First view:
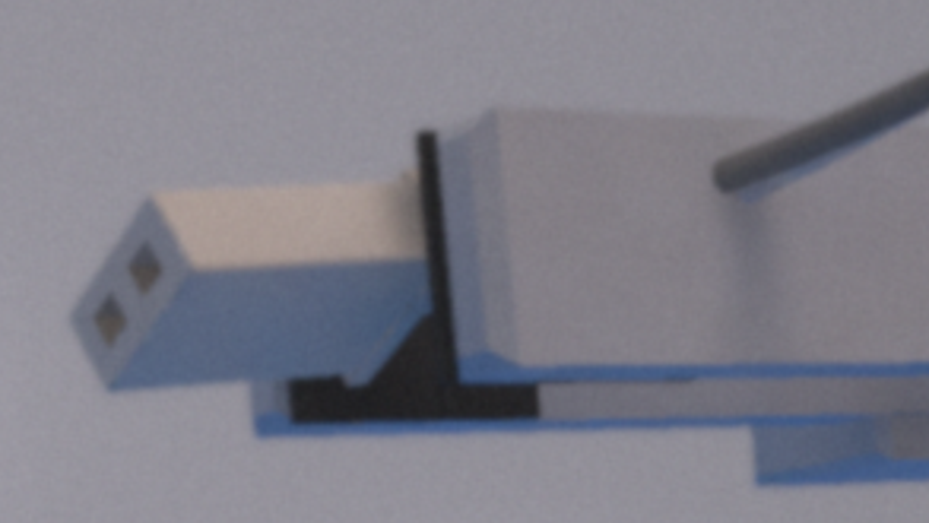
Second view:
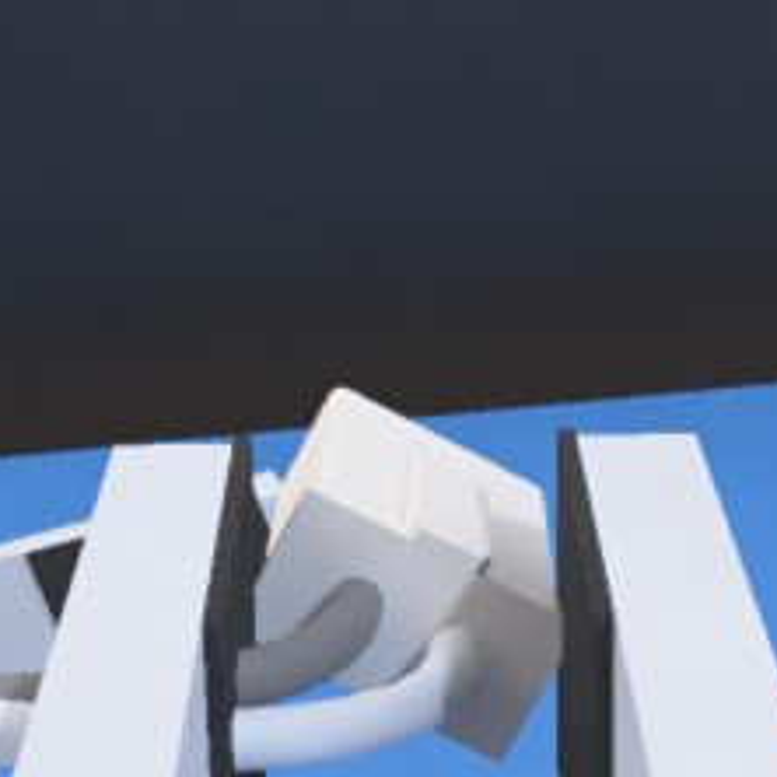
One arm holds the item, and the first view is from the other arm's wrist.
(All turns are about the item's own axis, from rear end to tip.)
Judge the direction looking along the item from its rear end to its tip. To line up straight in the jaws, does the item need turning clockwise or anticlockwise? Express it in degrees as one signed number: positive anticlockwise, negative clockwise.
+29

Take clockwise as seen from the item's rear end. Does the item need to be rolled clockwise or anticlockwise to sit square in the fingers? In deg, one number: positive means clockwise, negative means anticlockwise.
-29

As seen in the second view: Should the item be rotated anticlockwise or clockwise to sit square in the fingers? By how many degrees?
anticlockwise, 29 degrees
